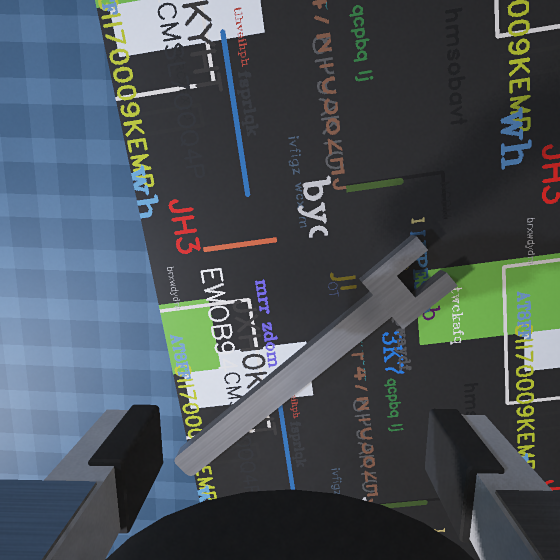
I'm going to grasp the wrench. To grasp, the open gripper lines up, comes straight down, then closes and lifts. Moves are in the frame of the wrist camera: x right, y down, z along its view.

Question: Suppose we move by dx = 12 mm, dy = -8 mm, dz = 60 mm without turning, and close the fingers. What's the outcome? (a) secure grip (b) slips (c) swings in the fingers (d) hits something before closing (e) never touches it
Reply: e
